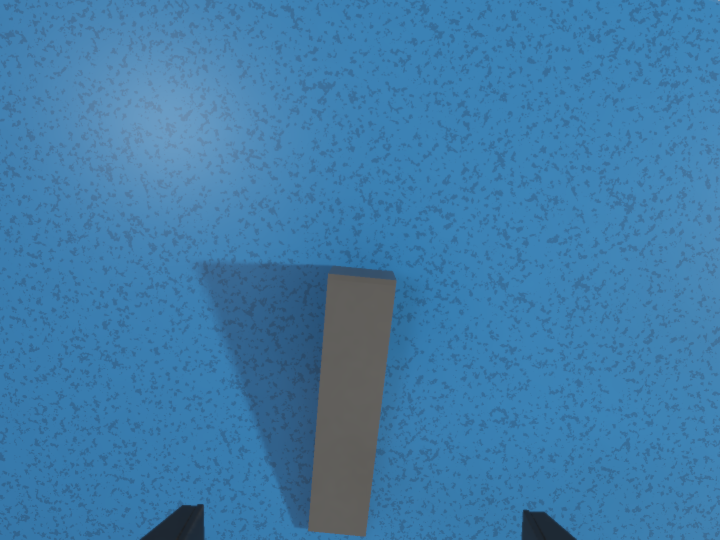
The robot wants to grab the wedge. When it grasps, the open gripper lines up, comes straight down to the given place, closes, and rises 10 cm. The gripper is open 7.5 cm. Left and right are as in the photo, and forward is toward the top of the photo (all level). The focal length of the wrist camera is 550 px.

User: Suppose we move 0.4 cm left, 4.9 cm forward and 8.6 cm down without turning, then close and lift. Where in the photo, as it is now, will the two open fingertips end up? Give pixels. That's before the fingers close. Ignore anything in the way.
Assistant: [256, 272] and [452, 275]

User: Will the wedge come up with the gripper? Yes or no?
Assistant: Yes

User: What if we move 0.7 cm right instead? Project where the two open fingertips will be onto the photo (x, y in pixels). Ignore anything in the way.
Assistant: [235, 522] and [553, 528]
